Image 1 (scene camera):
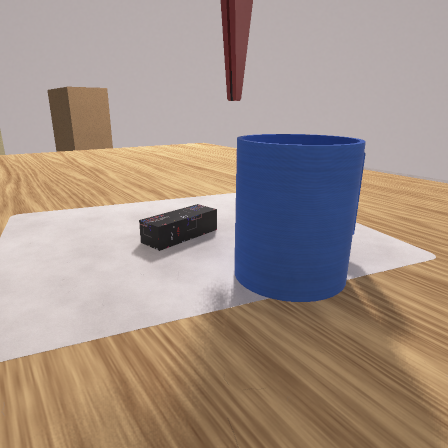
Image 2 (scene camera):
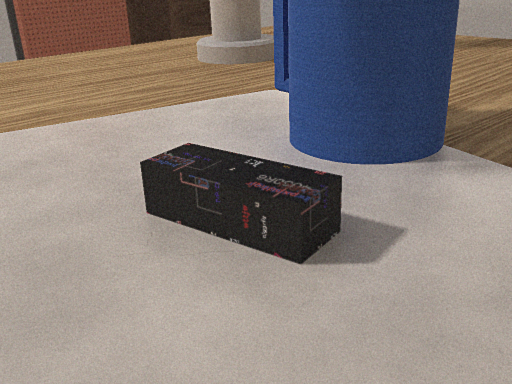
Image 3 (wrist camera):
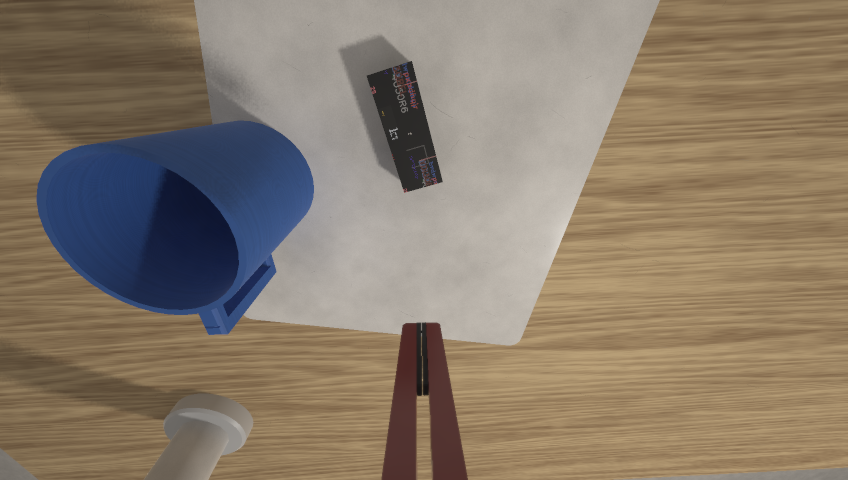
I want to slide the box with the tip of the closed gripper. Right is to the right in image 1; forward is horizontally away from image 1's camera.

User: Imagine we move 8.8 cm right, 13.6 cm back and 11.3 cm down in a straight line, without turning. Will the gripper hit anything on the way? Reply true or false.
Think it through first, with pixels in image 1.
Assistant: Path of the gripper's tip: [234, 100] to [355, 260]
Height above the table: 13.0 cm to 1.8 cm
After 10.0 cm, a finger hits the mug at [292, 134].
Answer: true
